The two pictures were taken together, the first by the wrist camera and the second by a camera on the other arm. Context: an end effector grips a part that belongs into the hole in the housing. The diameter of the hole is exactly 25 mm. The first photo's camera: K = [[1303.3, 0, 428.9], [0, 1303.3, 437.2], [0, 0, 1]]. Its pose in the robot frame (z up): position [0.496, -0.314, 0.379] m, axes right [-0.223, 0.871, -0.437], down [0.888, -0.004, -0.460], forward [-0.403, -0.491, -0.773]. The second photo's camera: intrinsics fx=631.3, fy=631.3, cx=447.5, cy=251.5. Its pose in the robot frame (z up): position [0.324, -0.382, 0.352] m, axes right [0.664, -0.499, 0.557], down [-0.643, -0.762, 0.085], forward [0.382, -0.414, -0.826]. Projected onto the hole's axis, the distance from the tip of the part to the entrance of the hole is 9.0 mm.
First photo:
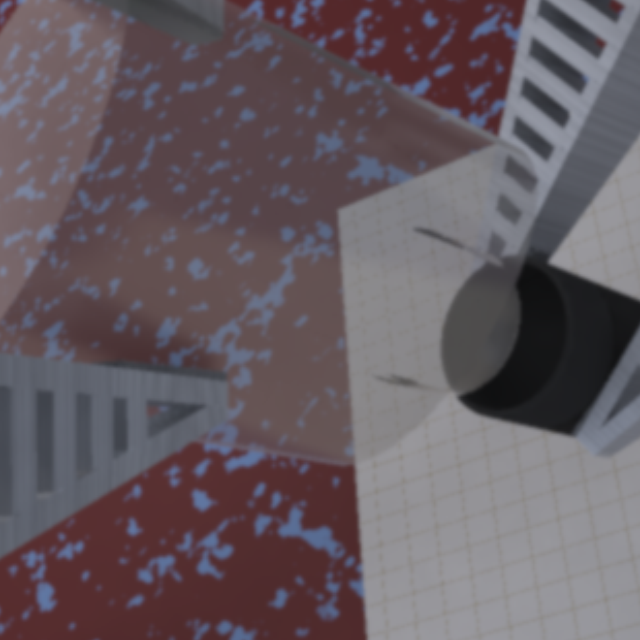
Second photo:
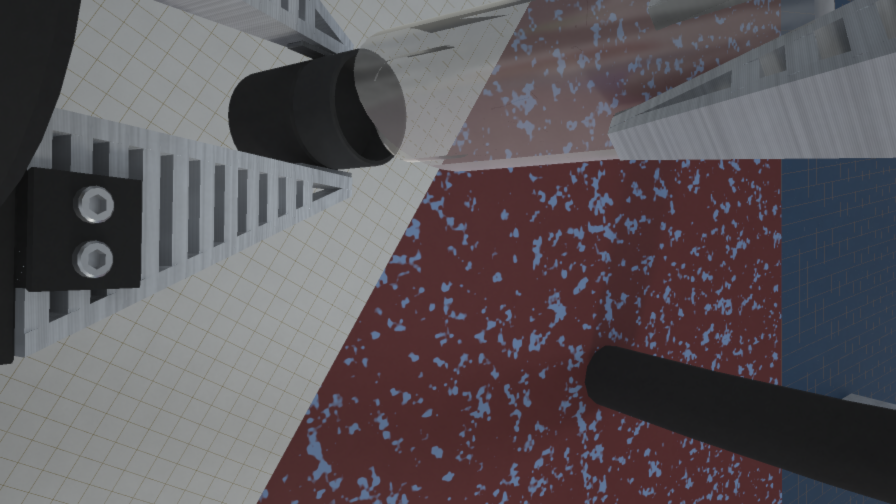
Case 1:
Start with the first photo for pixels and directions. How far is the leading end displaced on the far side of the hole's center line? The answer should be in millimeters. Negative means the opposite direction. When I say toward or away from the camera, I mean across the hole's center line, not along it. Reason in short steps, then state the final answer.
The first photo: leading end at (462, 323), hole at (503, 335)
The second photo: leading end at (403, 110), hole at (372, 107)
Let g be the gap along the axis, d the offset away from the first photo's camera, and s the offset downward in the first photo
s ≈ 0.1 mm
In the first photo it looks 7.0 mm out along the axis: 0.62 g + 0.78 d = 7.0
In the second photo it looks 1.7 mm across the axis (down is positive): 1.0 d - 0.08 s = 1.7
Solving: g = 9.1 mm, d = 1.7 mm
=> 1.7
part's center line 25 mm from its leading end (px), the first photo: (355, 290)
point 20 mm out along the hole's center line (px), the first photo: (425, 311)
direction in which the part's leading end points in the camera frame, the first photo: [0.64, 0.13, 0.76]
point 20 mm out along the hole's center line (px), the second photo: (441, 96)
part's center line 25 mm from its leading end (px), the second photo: (498, 95)
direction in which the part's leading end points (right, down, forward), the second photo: [-0.83, 0.00, 0.56]
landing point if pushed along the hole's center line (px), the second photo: (373, 114)
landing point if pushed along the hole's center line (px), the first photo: (495, 333)
